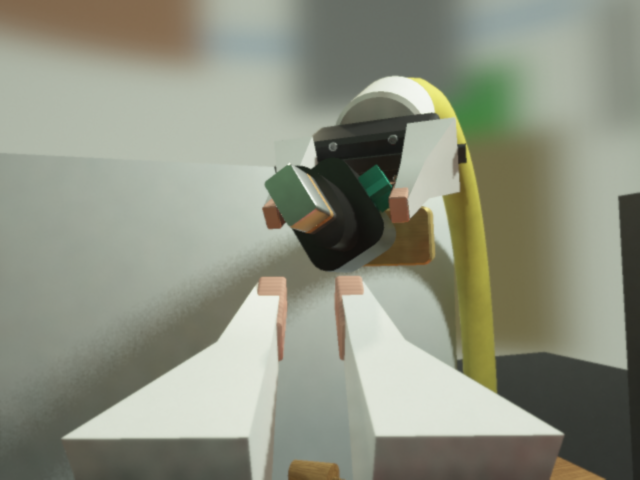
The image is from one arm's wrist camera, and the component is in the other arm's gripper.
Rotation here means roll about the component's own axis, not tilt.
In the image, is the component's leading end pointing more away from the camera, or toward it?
Toward
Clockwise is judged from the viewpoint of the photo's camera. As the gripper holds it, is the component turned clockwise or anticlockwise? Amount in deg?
Anticlockwise, 32°
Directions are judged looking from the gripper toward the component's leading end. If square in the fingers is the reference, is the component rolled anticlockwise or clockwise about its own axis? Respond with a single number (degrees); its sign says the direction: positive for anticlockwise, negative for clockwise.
-32
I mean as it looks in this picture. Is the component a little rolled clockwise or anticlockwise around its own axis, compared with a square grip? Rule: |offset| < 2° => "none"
Anticlockwise
